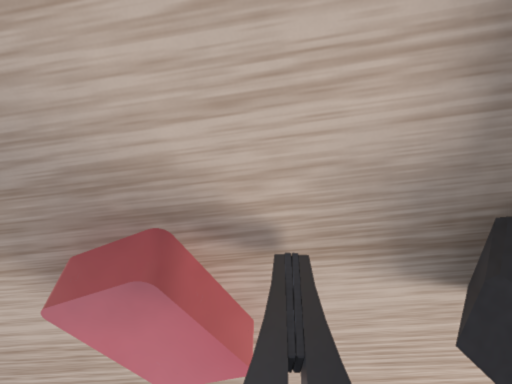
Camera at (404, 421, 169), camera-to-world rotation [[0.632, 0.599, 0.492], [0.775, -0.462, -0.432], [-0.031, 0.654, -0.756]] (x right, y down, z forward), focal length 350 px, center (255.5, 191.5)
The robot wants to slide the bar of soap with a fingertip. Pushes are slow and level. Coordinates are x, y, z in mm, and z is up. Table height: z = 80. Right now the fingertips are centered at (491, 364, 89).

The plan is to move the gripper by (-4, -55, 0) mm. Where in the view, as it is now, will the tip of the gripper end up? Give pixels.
(179, 305)

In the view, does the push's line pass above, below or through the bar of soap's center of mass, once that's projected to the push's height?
Through it

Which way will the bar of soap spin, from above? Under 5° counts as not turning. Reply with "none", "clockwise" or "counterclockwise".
none
